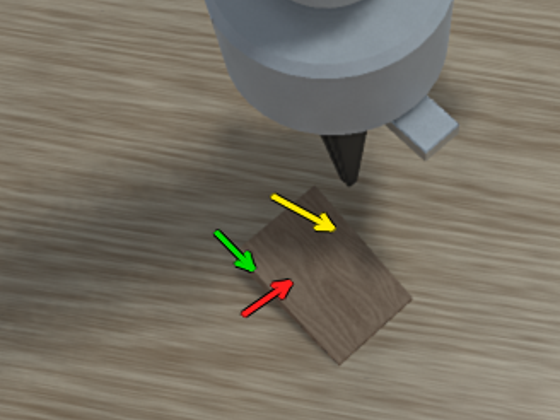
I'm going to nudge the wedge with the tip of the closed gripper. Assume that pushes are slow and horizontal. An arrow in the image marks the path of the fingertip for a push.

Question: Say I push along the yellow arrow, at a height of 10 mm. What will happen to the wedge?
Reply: It slides, and turns clockwise by about 25° (seen from above).
